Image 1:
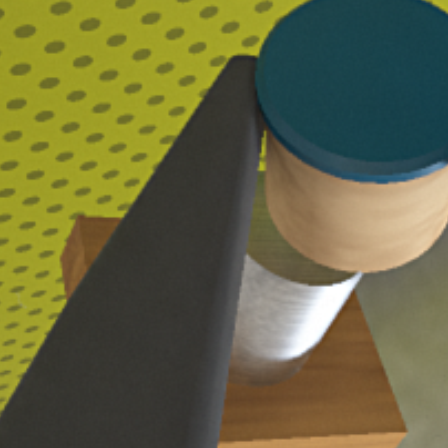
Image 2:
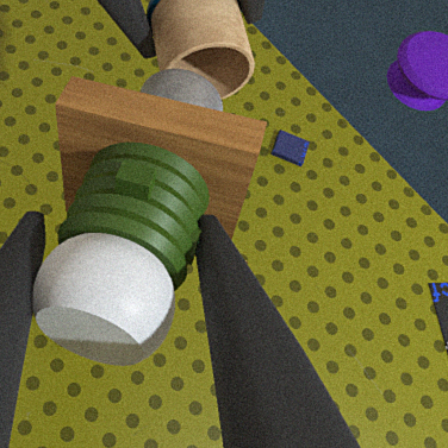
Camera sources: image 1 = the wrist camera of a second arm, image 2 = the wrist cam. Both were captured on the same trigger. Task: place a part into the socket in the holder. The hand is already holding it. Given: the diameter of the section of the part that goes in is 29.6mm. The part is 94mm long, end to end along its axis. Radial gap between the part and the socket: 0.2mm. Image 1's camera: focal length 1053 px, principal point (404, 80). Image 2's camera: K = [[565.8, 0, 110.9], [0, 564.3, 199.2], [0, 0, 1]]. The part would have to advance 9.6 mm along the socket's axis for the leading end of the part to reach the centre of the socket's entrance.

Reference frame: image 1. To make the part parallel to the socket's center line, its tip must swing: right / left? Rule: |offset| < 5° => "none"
Left

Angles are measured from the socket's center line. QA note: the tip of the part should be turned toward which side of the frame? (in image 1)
Left

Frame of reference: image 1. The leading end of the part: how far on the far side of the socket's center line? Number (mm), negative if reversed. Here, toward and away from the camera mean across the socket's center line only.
-2.9

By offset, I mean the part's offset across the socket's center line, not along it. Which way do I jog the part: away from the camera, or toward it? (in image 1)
away

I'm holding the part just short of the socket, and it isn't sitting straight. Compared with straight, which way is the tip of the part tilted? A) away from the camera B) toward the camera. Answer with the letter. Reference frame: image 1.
A

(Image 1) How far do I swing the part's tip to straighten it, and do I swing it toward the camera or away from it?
18°, toward the camera

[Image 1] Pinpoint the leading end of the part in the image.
(297, 225)

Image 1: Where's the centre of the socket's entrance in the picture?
(359, 189)

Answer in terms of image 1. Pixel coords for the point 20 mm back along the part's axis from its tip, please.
(256, 295)

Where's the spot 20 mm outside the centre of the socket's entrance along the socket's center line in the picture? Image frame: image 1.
(352, 244)

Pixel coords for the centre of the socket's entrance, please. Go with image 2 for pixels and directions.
(207, 76)

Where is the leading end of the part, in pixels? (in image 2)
(181, 101)

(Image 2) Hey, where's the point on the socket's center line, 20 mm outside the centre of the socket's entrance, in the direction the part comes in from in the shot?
(218, 121)

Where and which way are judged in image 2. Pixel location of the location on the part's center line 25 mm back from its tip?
(162, 150)

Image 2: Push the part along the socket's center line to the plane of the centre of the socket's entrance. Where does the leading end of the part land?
(177, 79)

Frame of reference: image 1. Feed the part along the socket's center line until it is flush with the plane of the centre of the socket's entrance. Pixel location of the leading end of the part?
(298, 198)

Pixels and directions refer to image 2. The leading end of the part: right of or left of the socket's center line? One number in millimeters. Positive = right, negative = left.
-10.8

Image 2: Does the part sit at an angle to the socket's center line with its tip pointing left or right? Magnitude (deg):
21° right

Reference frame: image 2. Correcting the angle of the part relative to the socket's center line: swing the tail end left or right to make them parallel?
Right
